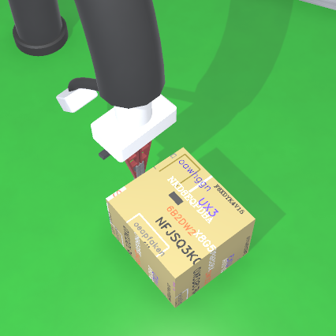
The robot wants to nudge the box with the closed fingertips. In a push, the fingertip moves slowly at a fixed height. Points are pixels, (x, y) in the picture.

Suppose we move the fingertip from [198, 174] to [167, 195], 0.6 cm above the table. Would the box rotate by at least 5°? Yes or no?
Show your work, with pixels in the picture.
In the picture, it goes mostly left.
The center of mass is at [179, 226]. Projected to the push's height, it's at [179, 240].
The push's line passes above the center of mass.
Pushing left, above the center of mass, turns it counterclockwise.
Answer: Yes
